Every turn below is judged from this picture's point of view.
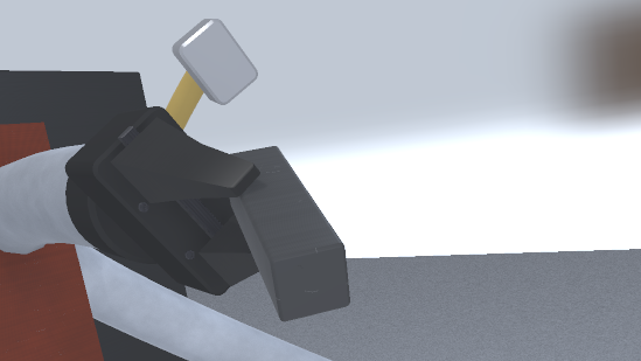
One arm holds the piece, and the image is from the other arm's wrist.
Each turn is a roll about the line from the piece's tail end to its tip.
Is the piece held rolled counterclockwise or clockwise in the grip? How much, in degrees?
28 degrees clockwise
